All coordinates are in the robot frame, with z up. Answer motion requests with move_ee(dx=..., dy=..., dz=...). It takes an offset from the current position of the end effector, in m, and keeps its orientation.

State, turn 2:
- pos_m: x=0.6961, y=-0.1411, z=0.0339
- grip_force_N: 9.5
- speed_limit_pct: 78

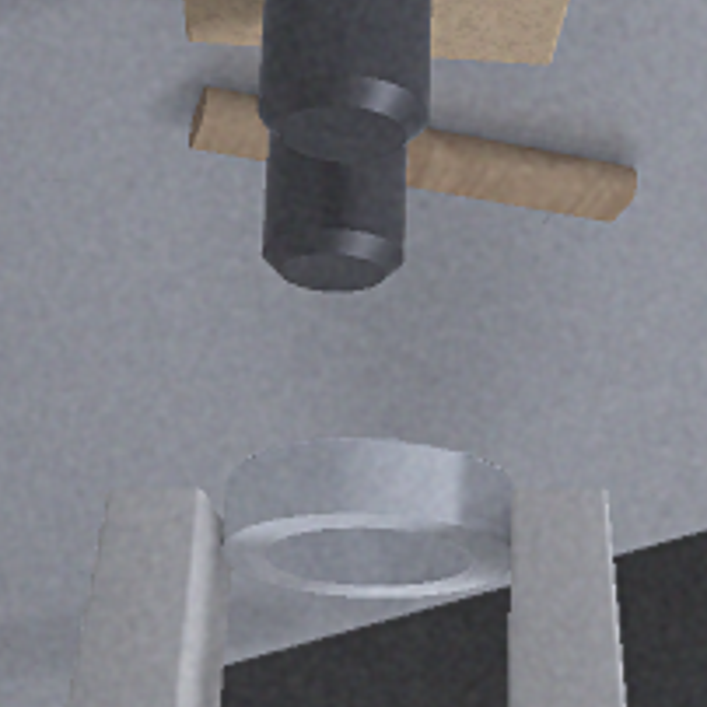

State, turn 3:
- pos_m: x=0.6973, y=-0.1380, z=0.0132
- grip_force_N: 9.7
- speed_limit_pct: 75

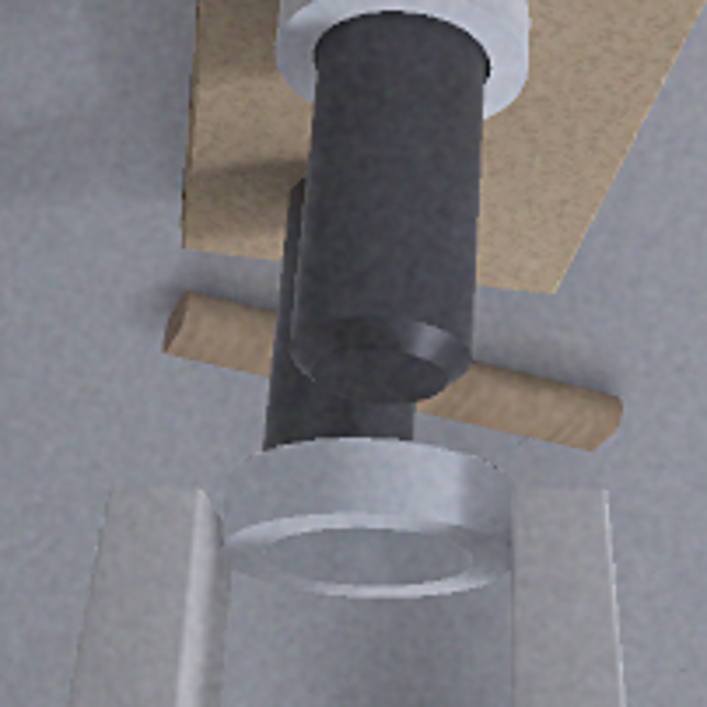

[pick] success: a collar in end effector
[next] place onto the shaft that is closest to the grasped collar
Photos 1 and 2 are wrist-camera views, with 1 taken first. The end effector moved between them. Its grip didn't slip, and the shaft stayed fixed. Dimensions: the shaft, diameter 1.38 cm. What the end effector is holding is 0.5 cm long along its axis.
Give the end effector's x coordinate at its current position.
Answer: 0.6973
